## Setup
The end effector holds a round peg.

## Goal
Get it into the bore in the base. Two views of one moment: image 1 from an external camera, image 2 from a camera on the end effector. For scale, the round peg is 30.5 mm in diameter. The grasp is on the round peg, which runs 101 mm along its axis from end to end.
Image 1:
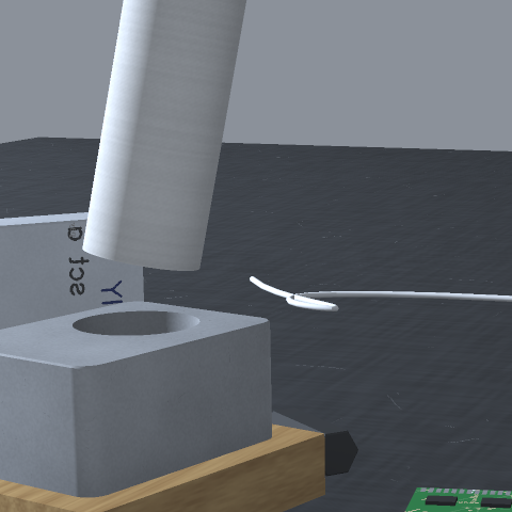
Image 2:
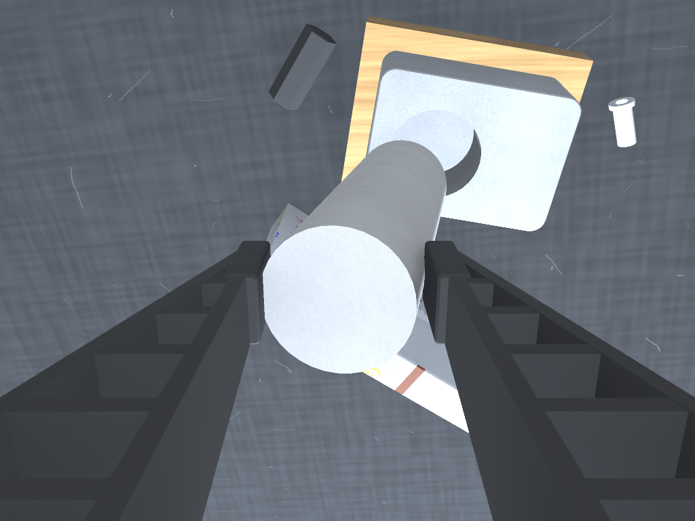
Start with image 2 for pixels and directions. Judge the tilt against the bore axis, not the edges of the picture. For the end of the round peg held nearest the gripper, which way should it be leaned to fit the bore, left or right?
right

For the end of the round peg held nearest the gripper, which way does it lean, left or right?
left

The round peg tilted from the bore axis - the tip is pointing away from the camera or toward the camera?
away

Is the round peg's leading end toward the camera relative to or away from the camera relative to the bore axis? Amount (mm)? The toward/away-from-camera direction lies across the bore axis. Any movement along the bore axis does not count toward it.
away, 4.5 mm

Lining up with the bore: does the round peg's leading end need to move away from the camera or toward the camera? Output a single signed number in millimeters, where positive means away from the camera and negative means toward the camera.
-4.5
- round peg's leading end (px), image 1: (141, 258)
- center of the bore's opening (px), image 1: (136, 322)
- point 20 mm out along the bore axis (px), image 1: (133, 244)
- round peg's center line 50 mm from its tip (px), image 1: (173, 67)
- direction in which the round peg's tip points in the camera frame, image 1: [-0.19, 0.97, 0.14]
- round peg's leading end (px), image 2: (400, 185)
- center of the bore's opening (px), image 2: (434, 155)
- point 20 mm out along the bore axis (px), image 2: (438, 175)
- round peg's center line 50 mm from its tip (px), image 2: (377, 227)
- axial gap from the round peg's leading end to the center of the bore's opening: 14.5 mm
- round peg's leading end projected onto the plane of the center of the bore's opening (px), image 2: (400, 170)
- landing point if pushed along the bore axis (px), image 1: (143, 313)
